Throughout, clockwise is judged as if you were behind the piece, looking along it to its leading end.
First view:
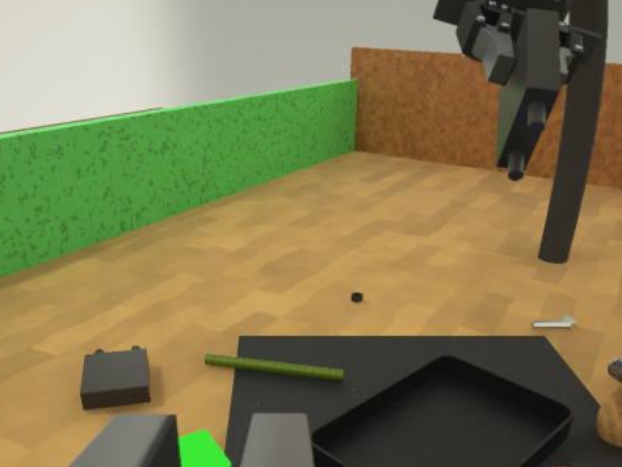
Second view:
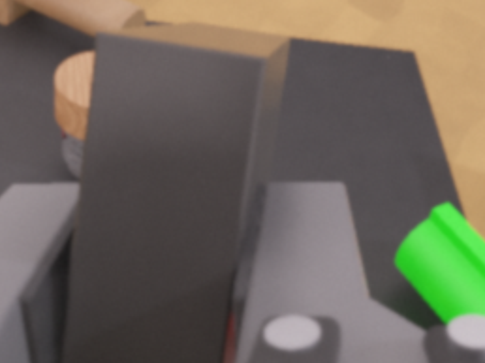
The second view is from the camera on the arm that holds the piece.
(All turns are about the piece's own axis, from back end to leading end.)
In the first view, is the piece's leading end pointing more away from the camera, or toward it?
toward
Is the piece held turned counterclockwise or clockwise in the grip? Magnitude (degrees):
clockwise, 9°
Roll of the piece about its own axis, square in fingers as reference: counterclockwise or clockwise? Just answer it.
clockwise
